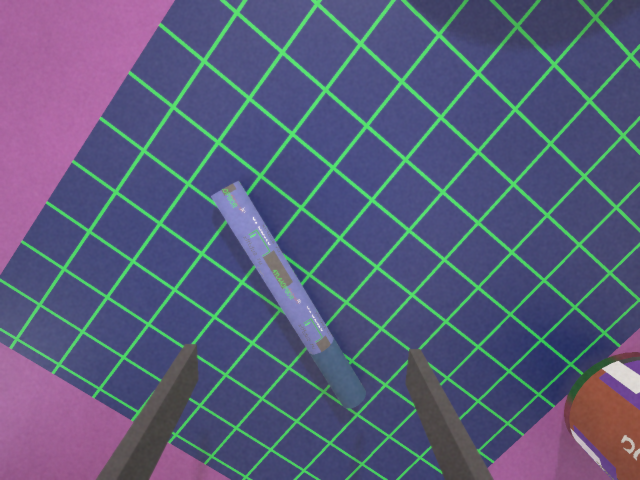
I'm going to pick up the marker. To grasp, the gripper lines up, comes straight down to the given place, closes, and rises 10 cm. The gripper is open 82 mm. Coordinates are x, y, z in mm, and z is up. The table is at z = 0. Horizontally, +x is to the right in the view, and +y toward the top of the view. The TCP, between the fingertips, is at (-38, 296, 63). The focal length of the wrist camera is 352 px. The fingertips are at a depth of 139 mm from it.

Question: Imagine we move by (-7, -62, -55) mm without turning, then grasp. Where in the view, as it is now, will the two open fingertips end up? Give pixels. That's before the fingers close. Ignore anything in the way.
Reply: (224, 402) and (364, 404)

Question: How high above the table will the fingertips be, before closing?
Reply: 9 mm

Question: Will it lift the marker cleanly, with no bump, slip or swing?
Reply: No.
